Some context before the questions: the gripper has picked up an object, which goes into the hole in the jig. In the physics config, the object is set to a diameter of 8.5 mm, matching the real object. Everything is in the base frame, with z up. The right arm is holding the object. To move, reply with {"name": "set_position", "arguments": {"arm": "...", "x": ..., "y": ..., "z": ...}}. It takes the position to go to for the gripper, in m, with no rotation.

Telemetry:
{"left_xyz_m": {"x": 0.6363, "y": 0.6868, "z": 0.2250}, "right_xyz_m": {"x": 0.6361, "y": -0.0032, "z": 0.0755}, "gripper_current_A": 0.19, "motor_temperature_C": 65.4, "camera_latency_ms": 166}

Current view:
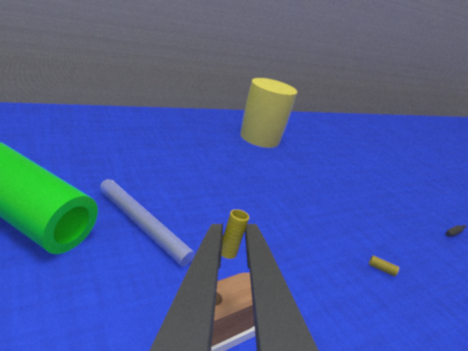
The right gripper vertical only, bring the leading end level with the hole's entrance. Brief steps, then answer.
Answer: Now at {"x": 0.6361, "y": -0.0032, "z": 0.0755}
Move by {"x": 0.0000, "y": 0.0000, "z": -0.0343}
x: 0.6361 + 0.0000 = 0.6361
y: -0.0032 + 0.0000 = -0.0032
z: 0.0755 - 0.0343 = 0.0412
Answer: {"name": "set_position", "arguments": {"arm": "right", "x": 0.6361, "y": -0.0032, "z": 0.0412}}
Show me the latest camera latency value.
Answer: 166 ms
